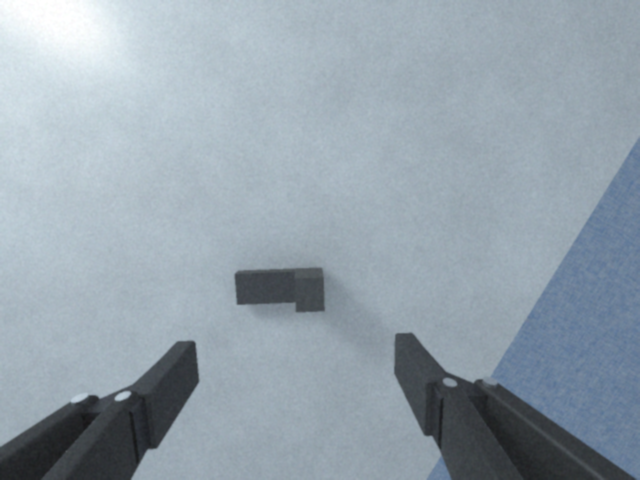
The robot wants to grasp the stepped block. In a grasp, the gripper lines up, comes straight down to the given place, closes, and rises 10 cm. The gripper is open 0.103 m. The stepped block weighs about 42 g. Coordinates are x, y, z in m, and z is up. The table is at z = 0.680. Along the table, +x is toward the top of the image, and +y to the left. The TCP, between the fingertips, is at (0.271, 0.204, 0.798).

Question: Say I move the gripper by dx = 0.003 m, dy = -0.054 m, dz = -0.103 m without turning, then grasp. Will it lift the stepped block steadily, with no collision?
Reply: No.

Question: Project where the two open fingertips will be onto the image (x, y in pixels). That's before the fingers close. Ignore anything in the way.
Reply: (306, 289) and (417, 286)
